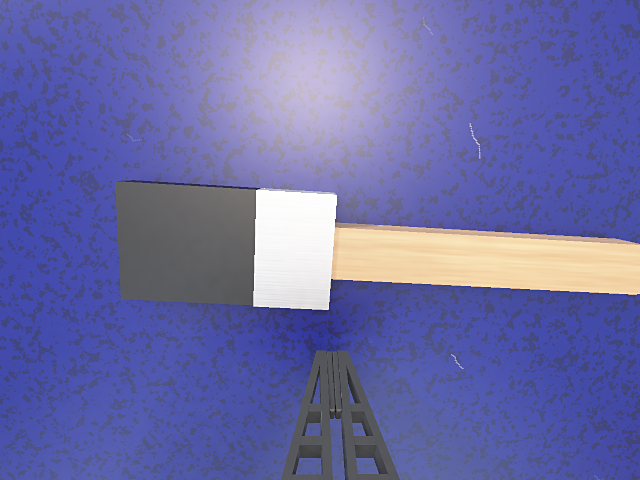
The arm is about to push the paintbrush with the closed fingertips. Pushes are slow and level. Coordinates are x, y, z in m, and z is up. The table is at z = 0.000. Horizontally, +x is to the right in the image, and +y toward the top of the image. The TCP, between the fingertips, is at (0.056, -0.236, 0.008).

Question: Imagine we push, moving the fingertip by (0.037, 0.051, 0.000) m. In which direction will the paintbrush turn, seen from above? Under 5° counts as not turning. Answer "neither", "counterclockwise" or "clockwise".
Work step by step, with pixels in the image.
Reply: The push goes from (331, 355) to (438, 218).
In the image, it goes mostly up.
The center of mass is at (346, 250).
The push's line passes right of the center of mass.
Pushing up, right of the center of mass, turns it counterclockwise.
Answer: counterclockwise

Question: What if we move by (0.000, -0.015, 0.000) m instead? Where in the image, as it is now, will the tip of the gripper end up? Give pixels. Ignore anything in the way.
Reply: (331, 390)

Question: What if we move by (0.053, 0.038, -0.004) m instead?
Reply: (475, 250)
